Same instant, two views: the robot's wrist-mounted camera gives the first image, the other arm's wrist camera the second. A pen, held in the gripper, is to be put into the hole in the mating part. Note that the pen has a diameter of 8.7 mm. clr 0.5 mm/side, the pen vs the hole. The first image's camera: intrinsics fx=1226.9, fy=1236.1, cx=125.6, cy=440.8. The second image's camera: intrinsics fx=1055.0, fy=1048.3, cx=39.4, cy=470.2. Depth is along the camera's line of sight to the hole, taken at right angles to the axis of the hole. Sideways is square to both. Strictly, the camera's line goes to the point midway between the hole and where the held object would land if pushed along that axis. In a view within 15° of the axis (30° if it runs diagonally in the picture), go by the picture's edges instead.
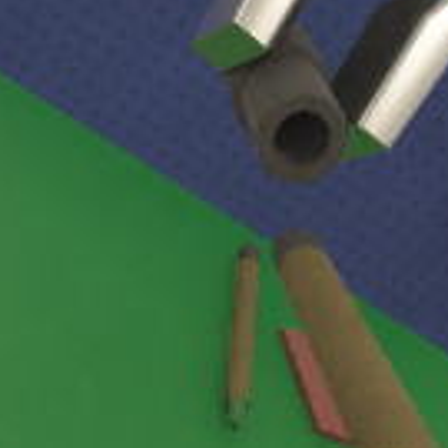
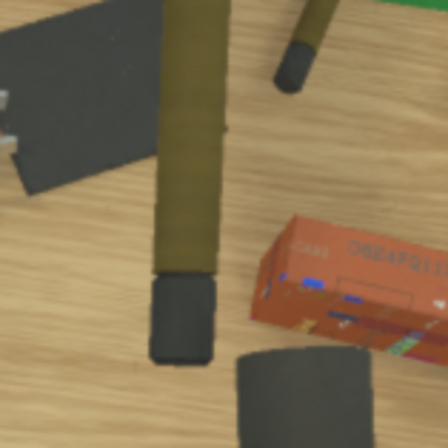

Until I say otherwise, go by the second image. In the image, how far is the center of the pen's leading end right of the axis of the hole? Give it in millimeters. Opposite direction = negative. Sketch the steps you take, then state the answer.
Leading end at [180, 366], hole at [302, 353]
Gap along the axis ≈ 0.5 mm
Pushed straight in, it lands at [180, 369]
Its miss has a component of 121.9 px left
Scale that way ≈ 8.05 px/mm
Offset = 121.9 / 8.05 = 15.1 mm
Answer: -15.1
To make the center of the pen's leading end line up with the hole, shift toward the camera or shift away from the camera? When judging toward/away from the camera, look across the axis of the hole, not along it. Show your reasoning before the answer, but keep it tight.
The second image: leading end at [180, 366], hole at [302, 353]
The first image: leading end at [295, 251], hole at [302, 139]
Let g be the gap along the axis, d the offset away from the second image's camera, and s the offset to the right in the second image
s ≈ -15.1 mm
In the second image it looks -0.8 mm out along the axis: 0.99 g - 0.1 d - 0.01 s = -0.8
In the first image it looks -9.0 mm across the axis (right is positive): -0.97 d - 0.25 s = -9.0
Solving: g = 0.4 mm, d = 13.2 mm
Answer: toward
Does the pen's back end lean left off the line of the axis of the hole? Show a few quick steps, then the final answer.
Leading end at [180, 366]
30 mm back along its center line: [190, 138]
If it were straight, that would be at [173, 144]
The difference has a component of 18.2 px right
At about 7.61 px/mm, that's 18.2 / 7.61 = 2.4 mm
Its back end leans asin(2.4 / 30) = 5° that way, so its leading end points left
Answer: no
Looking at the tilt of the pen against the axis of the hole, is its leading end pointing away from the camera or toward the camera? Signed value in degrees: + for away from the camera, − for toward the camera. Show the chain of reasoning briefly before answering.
Leading end at [180, 366]
30 mm back along its center line: [190, 138]
If it were straight, that would be at [173, 144]
The difference has a component of 5.2 px toward the camera
At about 2.33 px/mm, that's 5.2 / 2.33 = 2.2 mm
Its back end leans asin(2.2 / 30) = 4° that way, so its leading end points away from the camera
Answer: 4
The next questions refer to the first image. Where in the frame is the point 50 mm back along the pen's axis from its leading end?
[345, 351]
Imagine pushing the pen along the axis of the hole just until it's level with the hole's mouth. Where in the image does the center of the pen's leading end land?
[295, 249]
